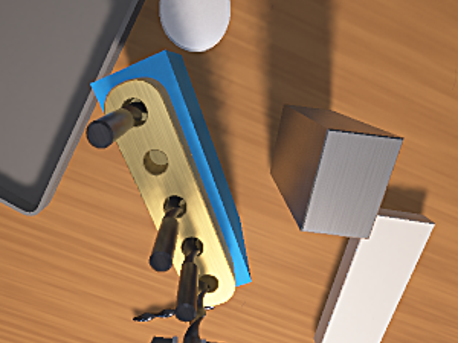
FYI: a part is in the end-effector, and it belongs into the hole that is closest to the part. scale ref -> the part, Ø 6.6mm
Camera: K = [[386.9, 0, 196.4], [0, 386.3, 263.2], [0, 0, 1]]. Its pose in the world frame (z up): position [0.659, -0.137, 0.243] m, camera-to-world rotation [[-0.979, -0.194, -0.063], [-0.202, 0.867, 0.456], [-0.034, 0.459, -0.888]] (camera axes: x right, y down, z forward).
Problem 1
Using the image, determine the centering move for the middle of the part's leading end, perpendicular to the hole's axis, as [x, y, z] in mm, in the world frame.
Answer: [-2.2, 0.3, 0.0]
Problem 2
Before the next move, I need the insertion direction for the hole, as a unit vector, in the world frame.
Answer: [0.00, 0.00, -1.00]
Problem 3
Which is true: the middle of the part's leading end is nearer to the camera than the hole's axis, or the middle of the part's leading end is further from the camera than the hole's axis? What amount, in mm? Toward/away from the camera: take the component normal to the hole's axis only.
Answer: 0.7 mm nearer
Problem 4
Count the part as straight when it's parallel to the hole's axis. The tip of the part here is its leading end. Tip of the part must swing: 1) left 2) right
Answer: 1
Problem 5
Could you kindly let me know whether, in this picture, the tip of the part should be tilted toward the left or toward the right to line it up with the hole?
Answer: The tip should be tilted toward the left.
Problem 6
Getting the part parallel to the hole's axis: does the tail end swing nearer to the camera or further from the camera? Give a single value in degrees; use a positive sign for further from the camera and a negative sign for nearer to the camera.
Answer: -4.8
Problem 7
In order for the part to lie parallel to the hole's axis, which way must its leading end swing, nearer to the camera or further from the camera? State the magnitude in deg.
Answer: 4.8 degrees further
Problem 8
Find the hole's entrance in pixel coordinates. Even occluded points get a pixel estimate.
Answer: (208, 284)
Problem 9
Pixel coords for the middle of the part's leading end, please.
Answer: (202, 284)
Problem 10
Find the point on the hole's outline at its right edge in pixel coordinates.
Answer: (218, 284)
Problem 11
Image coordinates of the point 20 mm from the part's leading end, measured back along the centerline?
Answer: (197, 315)
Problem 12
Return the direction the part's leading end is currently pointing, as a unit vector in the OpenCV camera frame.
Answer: [0.12, -0.53, 0.84]
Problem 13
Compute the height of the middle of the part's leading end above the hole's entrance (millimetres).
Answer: 1.6
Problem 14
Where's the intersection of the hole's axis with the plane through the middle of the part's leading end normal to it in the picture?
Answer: (207, 286)
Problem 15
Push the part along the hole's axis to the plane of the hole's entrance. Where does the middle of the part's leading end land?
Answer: (202, 282)
